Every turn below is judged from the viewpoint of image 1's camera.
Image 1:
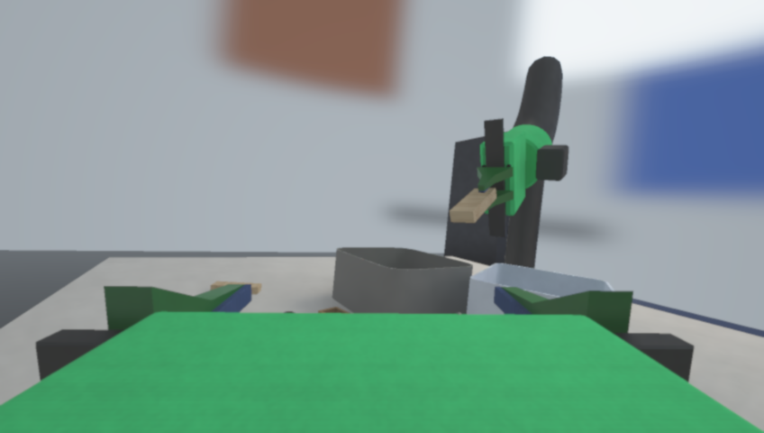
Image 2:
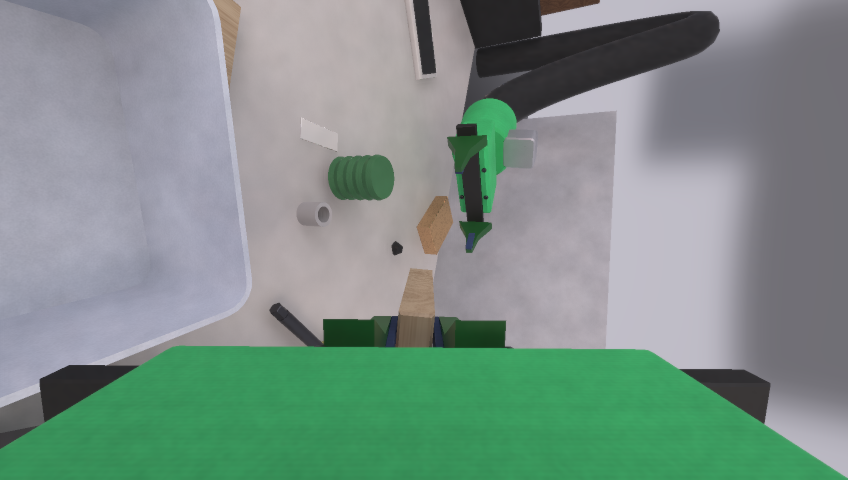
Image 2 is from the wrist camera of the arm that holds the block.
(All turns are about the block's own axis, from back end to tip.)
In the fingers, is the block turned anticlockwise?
Yes
